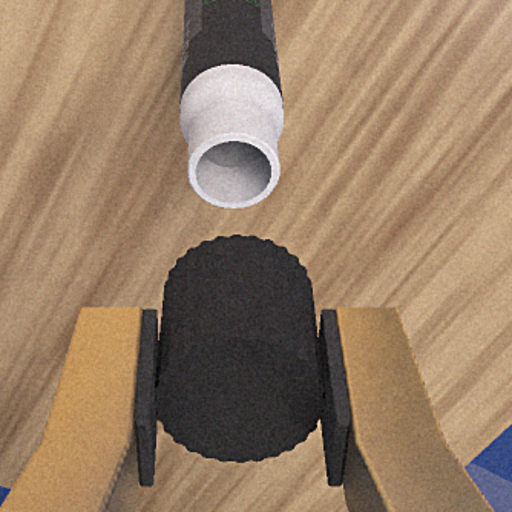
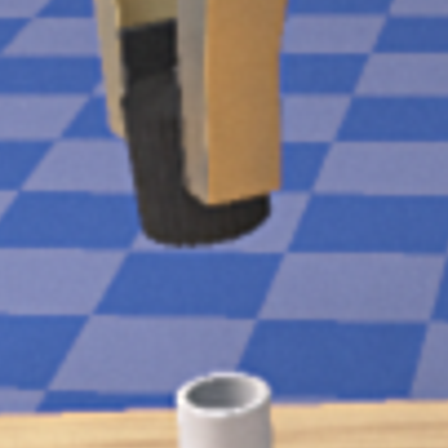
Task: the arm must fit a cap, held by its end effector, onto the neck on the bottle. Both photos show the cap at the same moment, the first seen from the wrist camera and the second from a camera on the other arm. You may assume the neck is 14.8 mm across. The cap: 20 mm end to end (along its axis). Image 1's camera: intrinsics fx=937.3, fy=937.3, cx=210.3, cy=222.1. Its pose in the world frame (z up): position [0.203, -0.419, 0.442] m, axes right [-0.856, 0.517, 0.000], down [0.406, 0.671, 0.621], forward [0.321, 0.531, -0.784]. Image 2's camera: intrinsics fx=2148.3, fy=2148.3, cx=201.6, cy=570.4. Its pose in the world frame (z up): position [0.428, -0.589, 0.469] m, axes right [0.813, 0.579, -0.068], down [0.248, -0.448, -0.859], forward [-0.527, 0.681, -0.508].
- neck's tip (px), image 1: [233, 172]
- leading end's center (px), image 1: [238, 295]
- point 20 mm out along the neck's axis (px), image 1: [236, 253]
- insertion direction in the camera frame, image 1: [0.00, -0.62, 0.78]
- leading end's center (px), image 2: [206, 218]
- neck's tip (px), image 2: [223, 393]
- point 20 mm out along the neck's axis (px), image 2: [214, 276]
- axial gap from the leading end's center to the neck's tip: 3.0 cm
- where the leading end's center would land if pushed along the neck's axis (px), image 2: [218, 394]
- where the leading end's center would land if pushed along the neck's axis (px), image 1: [233, 169]
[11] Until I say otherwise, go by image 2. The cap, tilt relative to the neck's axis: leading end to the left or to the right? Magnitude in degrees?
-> right, 4.2°
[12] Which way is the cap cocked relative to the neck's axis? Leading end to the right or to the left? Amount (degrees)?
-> right, 4.2°
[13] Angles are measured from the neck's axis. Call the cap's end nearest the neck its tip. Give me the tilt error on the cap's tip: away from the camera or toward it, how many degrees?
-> Away from the camera, 2.8°
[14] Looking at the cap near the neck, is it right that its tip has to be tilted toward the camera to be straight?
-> Yes
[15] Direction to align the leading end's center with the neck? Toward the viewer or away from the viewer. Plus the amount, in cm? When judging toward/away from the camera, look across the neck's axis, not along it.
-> 0.0 cm
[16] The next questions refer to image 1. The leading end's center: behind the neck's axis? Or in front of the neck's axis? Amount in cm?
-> in front, 0.1 cm
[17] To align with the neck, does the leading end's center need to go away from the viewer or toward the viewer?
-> away
